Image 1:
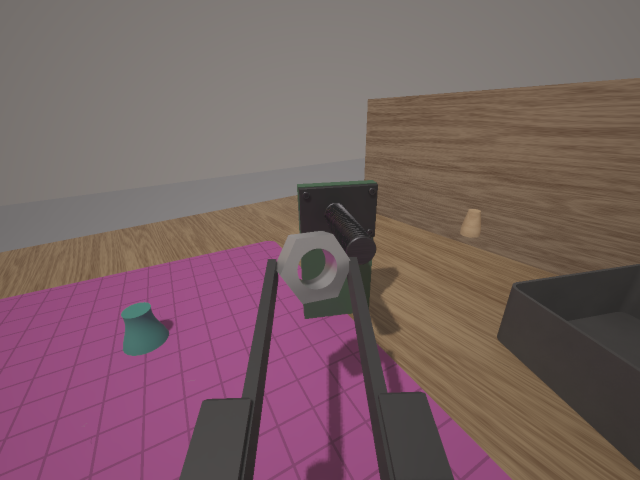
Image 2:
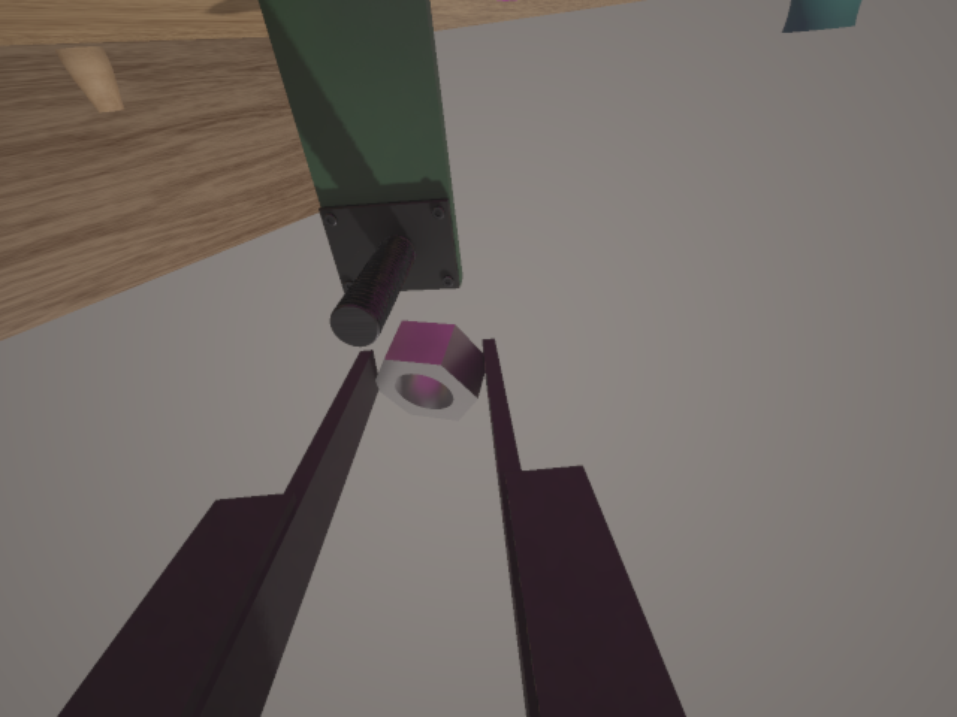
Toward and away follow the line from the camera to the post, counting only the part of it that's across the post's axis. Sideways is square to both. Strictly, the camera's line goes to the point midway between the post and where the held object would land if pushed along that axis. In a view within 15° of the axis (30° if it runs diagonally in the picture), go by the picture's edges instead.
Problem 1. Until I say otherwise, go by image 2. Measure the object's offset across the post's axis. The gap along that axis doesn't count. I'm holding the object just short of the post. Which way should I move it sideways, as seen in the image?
Left.
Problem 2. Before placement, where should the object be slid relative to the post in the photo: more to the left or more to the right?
It should be slid more to the left.
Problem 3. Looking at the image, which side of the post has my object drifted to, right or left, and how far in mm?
Right, 32 mm
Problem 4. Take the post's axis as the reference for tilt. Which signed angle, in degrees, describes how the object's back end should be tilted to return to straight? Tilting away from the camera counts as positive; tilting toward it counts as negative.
-18°
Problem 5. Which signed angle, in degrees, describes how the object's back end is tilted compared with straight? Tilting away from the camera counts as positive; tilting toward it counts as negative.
+18°
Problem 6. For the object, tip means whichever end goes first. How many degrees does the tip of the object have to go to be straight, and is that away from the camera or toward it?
18°, away from the camera
